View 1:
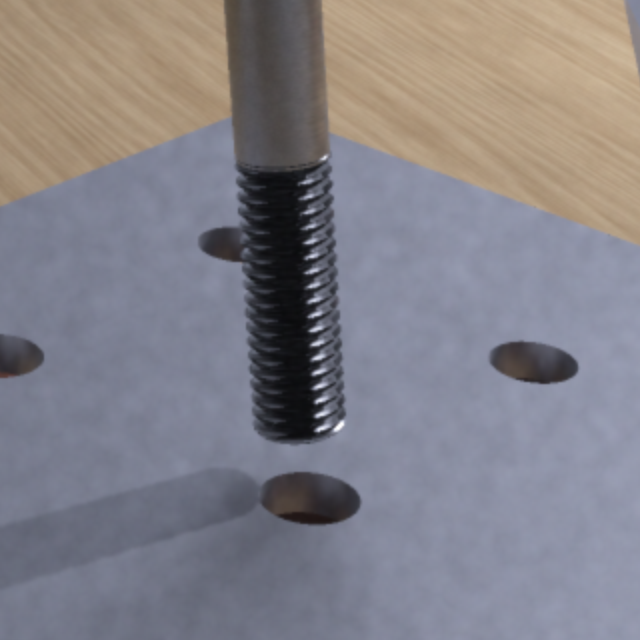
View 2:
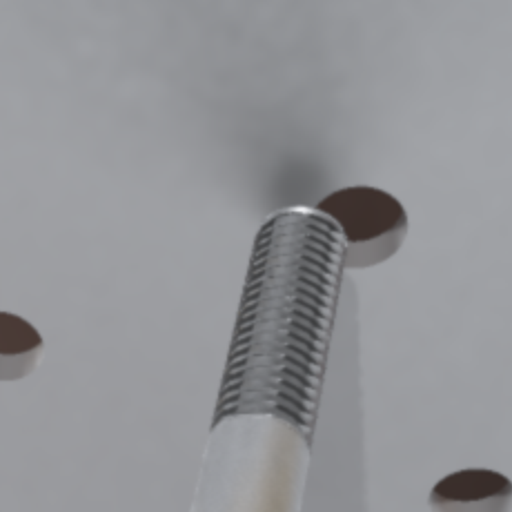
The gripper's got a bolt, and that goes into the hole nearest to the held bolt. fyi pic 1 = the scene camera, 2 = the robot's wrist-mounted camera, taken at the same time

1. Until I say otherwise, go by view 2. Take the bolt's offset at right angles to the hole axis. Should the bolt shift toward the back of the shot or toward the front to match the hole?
Toward the back

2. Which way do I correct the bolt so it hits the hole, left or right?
right

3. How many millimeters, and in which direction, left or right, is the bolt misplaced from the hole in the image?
7.1 mm, left

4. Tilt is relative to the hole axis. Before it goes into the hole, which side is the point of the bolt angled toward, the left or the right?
It's angled toward the right.

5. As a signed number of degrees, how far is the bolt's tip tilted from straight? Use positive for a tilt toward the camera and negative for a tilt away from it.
+4°

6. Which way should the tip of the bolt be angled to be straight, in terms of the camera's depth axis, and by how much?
Away from the camera, 4°

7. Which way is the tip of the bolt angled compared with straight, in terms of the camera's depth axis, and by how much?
Toward the camera, 4°
